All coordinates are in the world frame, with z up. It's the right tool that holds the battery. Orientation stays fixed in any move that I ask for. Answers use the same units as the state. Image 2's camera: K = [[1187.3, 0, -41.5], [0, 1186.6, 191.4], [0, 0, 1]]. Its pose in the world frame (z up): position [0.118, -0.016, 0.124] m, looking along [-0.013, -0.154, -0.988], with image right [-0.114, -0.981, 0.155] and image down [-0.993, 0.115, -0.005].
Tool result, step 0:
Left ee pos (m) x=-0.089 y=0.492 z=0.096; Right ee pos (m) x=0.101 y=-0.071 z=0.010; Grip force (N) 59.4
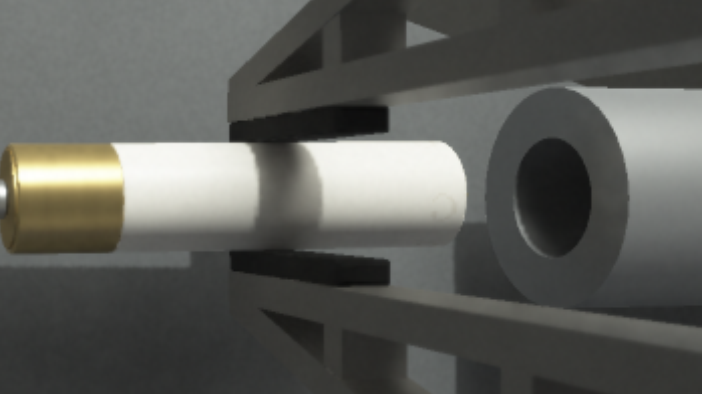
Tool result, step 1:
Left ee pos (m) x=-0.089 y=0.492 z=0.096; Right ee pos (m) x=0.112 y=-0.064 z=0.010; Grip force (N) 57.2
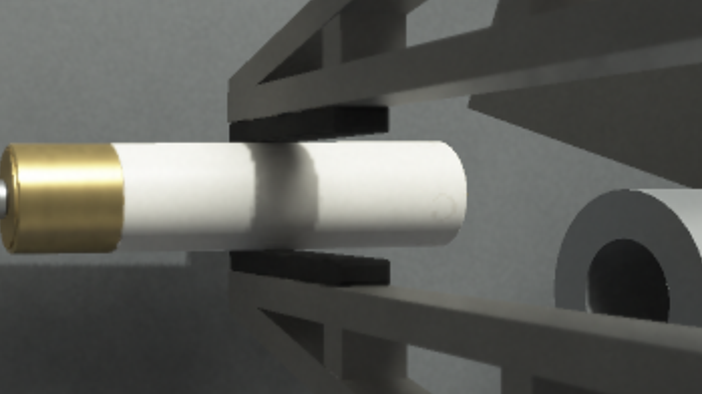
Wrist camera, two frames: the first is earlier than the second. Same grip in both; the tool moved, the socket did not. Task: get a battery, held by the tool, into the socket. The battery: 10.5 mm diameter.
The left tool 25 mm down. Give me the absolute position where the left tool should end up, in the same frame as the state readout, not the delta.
x=-0.089 y=0.492 z=0.071
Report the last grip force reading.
57.2 N
